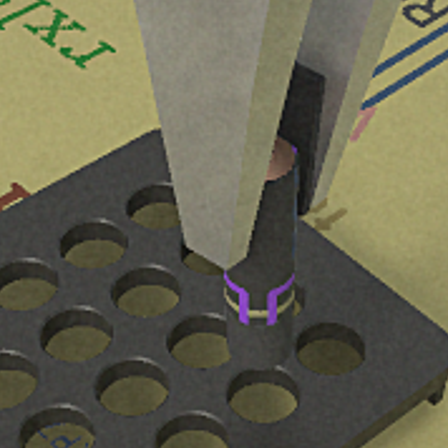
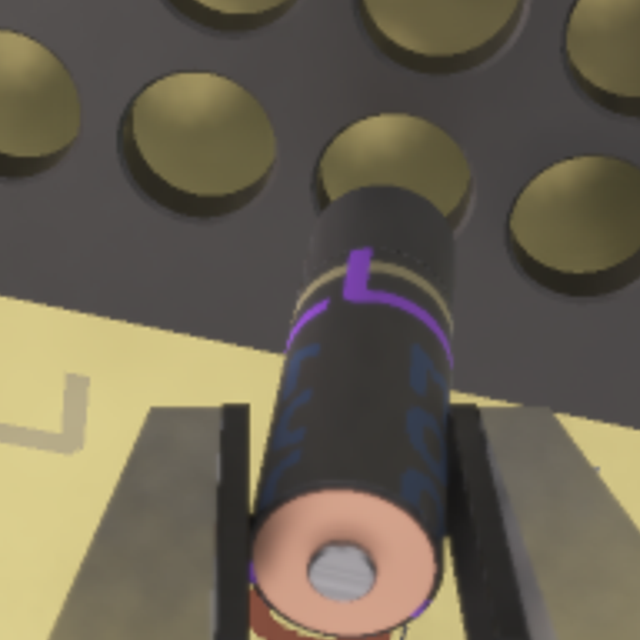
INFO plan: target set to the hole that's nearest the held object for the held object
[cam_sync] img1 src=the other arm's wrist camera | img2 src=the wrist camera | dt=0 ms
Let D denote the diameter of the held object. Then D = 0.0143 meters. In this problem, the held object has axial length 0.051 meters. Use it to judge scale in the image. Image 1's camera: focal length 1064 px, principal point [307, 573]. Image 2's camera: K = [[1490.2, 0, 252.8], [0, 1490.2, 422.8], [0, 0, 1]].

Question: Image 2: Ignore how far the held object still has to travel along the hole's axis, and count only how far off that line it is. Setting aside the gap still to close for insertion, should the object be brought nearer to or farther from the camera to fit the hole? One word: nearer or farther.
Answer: farther

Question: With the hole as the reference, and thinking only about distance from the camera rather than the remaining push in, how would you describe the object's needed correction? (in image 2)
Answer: Further from the camera

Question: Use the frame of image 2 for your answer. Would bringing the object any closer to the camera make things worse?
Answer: Yes
